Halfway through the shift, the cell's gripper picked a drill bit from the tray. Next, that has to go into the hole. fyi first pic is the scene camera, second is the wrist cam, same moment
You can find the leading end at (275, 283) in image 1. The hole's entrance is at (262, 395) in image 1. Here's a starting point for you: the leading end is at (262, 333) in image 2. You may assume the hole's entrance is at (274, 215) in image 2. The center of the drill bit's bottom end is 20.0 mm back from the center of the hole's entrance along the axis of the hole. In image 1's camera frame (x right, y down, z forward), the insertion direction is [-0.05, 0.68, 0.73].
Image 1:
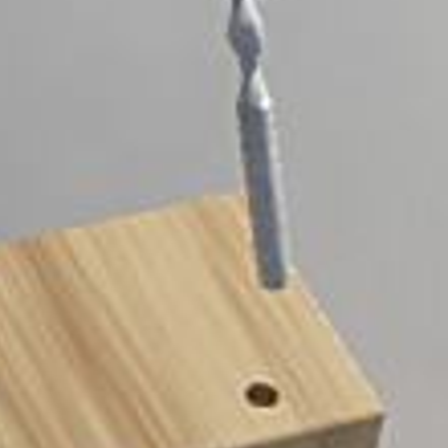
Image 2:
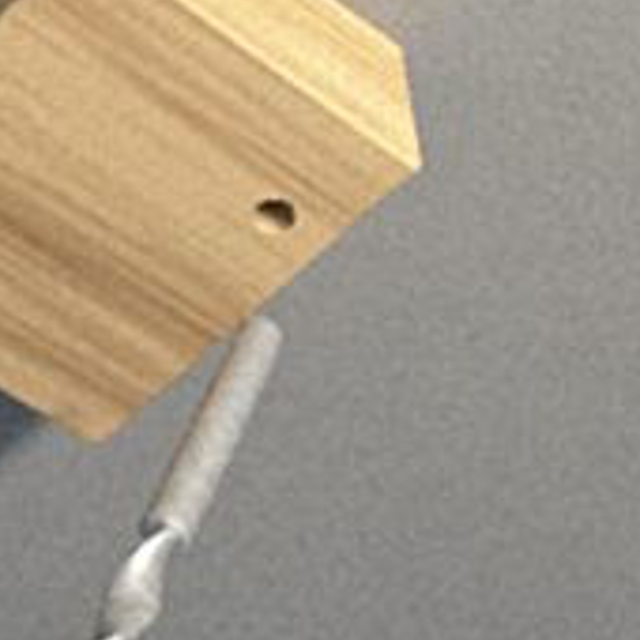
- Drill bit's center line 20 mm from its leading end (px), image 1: (259, 158)
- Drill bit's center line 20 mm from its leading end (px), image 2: (197, 466)
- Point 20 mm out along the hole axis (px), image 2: (280, 342)
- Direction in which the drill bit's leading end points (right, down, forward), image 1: [0.18, 0.82, 0.54]
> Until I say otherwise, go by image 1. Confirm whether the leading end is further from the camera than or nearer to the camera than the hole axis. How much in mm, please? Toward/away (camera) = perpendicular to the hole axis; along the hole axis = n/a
Further, 1.8 mm
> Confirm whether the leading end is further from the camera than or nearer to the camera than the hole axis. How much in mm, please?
Further, 1.8 mm
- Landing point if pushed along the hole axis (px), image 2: (258, 206)
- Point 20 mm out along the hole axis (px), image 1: (283, 295)
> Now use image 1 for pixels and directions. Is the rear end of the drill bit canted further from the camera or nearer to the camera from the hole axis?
Further
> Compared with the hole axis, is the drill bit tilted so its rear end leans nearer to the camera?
No
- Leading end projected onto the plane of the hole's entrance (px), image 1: (253, 384)
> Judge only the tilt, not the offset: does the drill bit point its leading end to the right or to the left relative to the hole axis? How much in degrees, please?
Right, 16°
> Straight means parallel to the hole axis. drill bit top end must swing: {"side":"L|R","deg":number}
{"side":"R","deg":16}
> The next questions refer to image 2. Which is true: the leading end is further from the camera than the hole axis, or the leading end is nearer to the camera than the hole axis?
Nearer
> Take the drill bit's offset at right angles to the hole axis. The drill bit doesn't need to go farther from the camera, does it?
Yes, it does.
